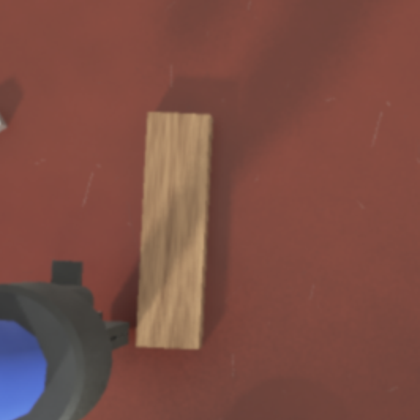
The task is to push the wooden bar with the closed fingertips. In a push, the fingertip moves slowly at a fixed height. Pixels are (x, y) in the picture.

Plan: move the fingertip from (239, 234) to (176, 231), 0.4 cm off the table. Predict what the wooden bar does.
It slides along with almost no turn.
